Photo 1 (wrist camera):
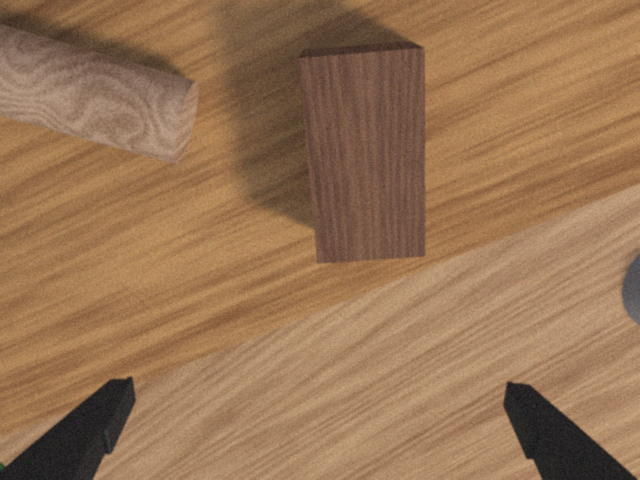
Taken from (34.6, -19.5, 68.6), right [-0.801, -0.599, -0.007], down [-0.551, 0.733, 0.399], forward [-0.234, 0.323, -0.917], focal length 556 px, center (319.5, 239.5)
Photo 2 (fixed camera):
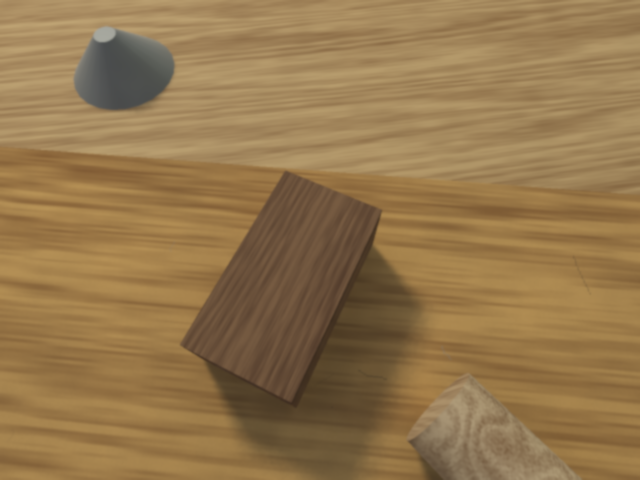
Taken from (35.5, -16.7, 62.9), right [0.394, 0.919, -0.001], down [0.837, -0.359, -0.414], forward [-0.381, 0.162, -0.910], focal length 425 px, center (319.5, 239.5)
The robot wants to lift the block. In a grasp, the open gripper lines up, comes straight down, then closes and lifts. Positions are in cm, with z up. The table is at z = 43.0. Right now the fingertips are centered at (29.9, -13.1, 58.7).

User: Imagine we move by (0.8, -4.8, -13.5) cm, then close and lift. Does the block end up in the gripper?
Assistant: Yes.

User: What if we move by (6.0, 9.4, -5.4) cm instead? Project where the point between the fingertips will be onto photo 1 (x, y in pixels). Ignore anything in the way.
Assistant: (14, 380)

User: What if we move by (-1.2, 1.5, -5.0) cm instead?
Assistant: (321, 337)

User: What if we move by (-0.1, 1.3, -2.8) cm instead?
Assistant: (294, 359)
